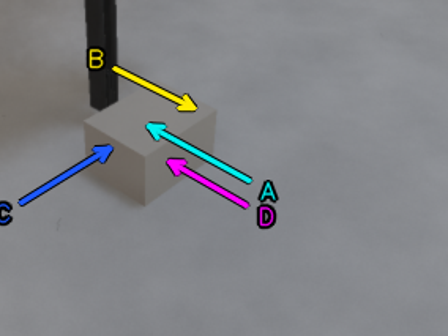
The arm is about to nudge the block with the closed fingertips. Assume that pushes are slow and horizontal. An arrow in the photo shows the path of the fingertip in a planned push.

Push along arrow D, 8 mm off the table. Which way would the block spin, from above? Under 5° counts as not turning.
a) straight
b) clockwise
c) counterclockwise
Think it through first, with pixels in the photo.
The push goes from [246, 205] to [169, 161].
In the photo, it goes mostly left.
The center of mass is at [150, 139]. Projected to the push's height, it's at [150, 150].
The push's line passes through the center of mass.
Pushing left, through the center of mass, slides it with almost no turn.
Answer: a
